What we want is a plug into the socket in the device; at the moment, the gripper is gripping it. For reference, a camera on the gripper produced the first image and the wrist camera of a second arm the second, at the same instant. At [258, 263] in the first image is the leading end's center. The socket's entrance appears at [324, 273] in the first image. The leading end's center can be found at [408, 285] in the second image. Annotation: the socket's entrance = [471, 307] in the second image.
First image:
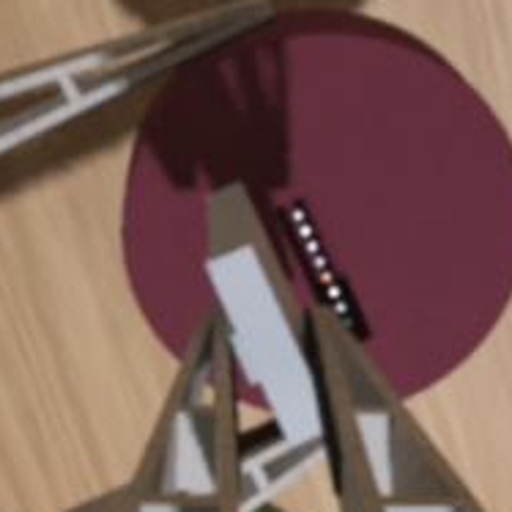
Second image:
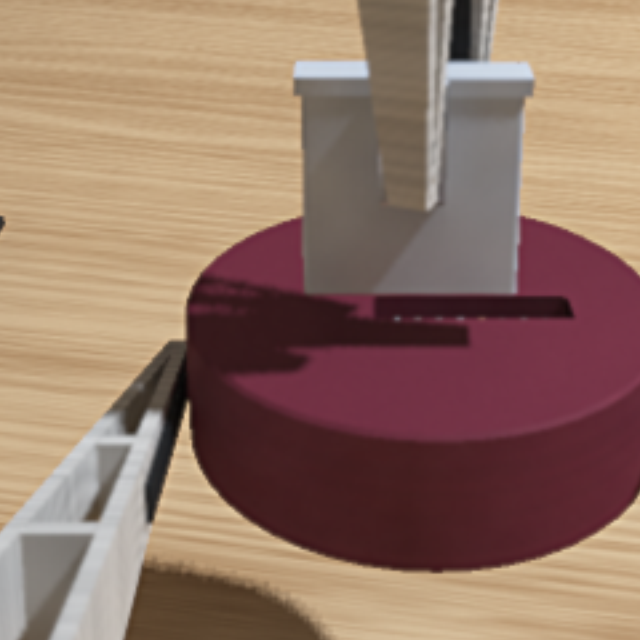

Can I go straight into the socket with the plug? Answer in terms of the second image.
Not yet. Shift the plug 7.2 mm right and 7.7 mm to the far side. Then push it straight in.
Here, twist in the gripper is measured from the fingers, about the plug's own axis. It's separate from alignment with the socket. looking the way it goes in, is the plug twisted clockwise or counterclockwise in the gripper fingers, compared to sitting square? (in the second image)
counterclockwise
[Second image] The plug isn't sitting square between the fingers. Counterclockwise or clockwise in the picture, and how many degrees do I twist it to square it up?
Clockwise, 24.3°
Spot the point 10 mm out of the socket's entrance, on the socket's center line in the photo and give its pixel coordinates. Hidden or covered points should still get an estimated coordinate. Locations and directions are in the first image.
[332, 303]
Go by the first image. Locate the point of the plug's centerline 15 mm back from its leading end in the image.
[265, 311]
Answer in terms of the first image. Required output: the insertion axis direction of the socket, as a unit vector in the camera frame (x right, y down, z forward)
[0.00, -0.22, 0.98]
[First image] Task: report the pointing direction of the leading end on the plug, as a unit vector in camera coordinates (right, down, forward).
[0.00, -0.22, 0.98]
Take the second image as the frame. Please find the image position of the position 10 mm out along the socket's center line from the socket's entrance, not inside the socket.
[474, 230]
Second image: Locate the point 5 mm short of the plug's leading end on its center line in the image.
[409, 243]
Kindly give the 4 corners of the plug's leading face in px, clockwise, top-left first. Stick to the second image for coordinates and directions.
[305, 274], [510, 274], [516, 296], [303, 295]
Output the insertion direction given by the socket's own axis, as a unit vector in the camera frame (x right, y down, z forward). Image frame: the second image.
[0.00, 0.95, 0.31]
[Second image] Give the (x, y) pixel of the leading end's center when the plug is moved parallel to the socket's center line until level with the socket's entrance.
[407, 338]
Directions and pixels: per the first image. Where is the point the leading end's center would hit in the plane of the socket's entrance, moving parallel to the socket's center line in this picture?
[255, 245]
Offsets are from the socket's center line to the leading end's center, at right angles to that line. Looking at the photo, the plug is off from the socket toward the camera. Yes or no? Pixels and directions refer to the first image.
Yes
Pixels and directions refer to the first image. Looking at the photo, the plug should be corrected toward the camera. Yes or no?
No
